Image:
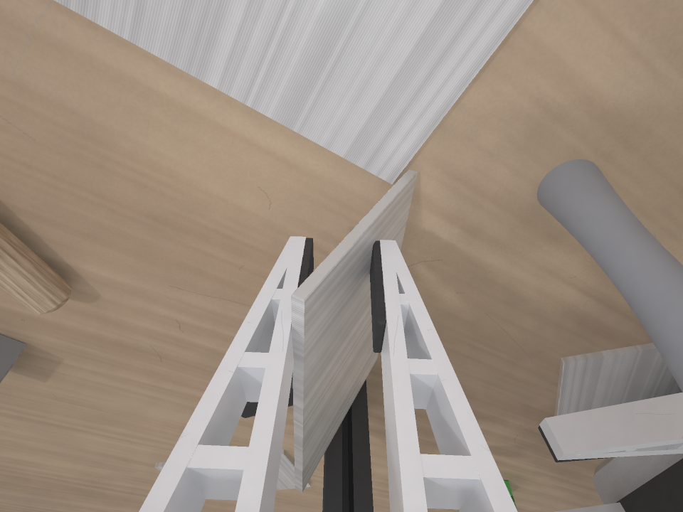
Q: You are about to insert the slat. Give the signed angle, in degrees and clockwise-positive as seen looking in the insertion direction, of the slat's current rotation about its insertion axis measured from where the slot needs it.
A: +28°
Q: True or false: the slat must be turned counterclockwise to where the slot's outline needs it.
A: True
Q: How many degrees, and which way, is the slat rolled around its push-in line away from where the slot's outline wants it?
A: 28° clockwise.
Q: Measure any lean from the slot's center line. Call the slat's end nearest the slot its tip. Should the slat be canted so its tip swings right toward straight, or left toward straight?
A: Right
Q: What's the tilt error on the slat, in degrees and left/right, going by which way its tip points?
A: 2° left
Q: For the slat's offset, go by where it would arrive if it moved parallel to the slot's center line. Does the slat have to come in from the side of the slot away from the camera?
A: Yes
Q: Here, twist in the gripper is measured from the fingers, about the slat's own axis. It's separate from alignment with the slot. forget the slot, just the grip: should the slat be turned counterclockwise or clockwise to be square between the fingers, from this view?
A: counterclockwise
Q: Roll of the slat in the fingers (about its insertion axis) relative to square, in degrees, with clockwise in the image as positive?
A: 27°
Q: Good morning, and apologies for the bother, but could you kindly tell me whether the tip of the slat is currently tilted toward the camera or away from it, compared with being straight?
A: Toward
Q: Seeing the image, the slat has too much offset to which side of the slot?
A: The left
